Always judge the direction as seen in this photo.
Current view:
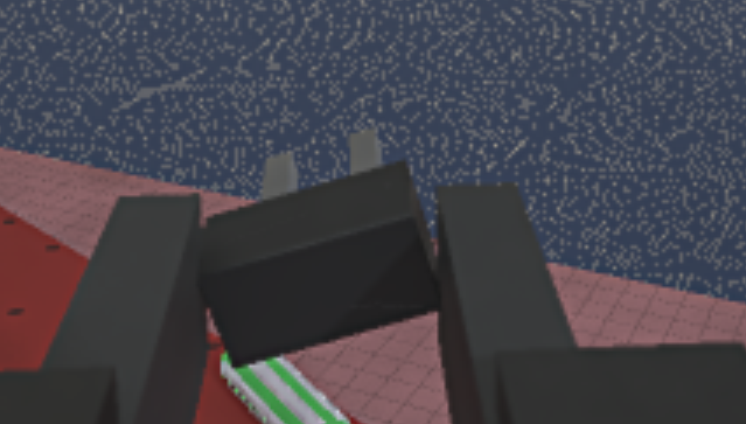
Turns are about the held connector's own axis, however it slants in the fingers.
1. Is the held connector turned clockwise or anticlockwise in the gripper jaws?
Anticlockwise
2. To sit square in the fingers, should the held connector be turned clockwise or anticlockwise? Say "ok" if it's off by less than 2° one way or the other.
Clockwise
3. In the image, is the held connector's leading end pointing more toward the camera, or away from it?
Away
